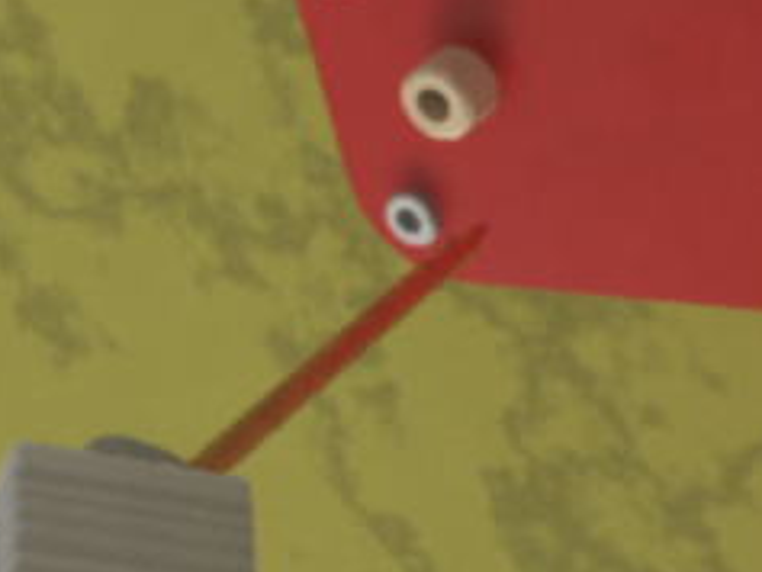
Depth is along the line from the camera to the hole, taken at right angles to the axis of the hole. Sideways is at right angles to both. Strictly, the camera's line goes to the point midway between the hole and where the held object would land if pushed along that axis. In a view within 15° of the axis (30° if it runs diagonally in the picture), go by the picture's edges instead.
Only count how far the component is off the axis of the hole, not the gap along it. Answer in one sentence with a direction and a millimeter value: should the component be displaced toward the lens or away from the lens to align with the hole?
It should be displaced 3 mm away from the lens.

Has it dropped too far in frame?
Yes

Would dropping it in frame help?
No
